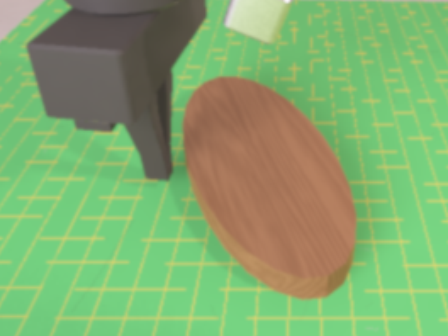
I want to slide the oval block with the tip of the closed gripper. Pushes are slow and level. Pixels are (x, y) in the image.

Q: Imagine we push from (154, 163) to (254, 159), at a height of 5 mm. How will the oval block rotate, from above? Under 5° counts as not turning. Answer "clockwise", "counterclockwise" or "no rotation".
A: clockwise
